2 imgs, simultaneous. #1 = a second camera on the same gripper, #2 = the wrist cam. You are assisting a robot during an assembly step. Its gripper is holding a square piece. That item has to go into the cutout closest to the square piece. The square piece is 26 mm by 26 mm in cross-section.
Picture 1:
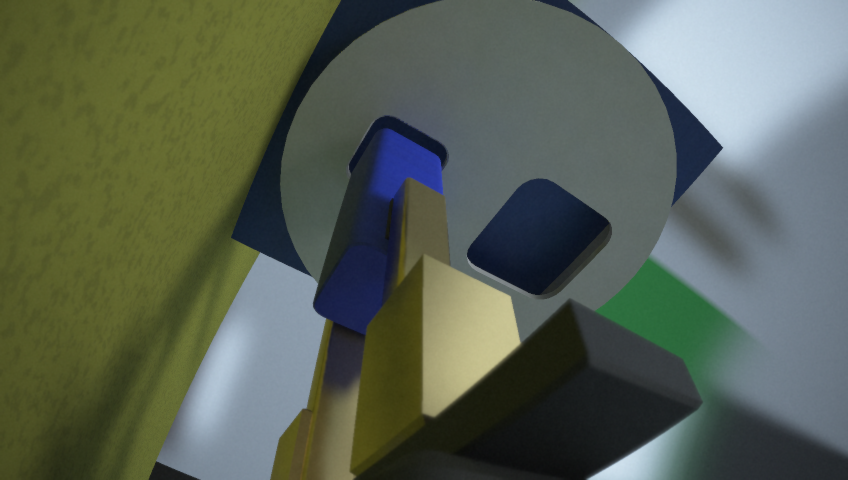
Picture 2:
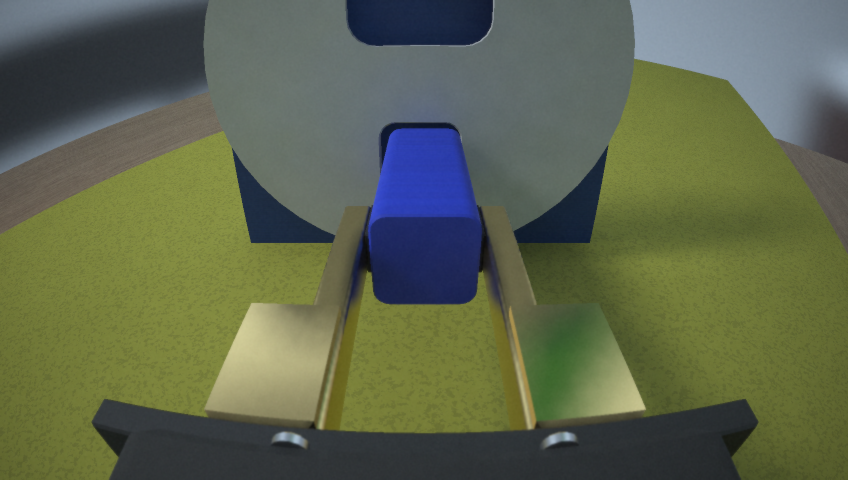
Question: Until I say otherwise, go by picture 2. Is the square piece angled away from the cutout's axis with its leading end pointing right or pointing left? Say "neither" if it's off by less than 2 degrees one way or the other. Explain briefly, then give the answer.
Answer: Leading end at (424, 161)
50 mm back along its center line: (424, 228)
If it were straight, that would be at (424, 228)
The difference has a component of 0.3 px right
At about 3.71 px/mm, that's 0.3 / 3.71 = 0.1 mm
Its rear end leans asin(0.1 / 50) = 0° that way
Final answer: neither
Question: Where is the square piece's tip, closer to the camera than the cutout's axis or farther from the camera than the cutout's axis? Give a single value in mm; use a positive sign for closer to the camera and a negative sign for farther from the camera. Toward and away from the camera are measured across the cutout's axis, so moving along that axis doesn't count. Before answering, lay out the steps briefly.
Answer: Picture 2: leading end at (424, 161), cutout at (420, 161)
Picture 1: leading end at (395, 170), cutout at (396, 163)
Let g be the gap along the axis, d the offset away from picture 2's camera, and s the offset to the right in picture 2
s ≈ 1.7 mm
In picture 2 it looks 0.1 mm out along the axis: 0.36 g + 0.93 d - 0.01 s = 0.1
In picture 1 it looks 2.3 mm out along the axis: 0.43 g - 0.37 d + 0.82 s = 2.3
Solving: g = 1.7 mm, d = -0.5 mm
Final answer: 0.5
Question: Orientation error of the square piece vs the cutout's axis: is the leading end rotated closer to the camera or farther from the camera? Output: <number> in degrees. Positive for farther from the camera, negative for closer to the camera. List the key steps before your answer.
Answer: If it were straight, the square piece would be seen about 21° from end-on
It's seen about 21° from end-on
Its rear end leans 21 - 21 = 0°
Final answer: 0
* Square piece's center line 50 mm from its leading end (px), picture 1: (384, 255)
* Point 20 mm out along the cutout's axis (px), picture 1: (393, 190)
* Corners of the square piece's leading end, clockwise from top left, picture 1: (381, 125), (443, 159), (407, 211), (348, 180)
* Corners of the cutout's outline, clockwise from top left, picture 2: (379, 123), (461, 123), (458, 196), (382, 196)
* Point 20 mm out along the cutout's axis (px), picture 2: (419, 182)
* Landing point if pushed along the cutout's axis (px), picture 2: (424, 160)
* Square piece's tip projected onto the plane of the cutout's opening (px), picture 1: (395, 168)
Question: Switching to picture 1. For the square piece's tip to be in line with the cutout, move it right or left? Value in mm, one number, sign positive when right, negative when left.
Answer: 0.2
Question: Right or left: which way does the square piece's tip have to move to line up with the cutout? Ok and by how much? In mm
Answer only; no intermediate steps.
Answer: Right, 0.2 mm
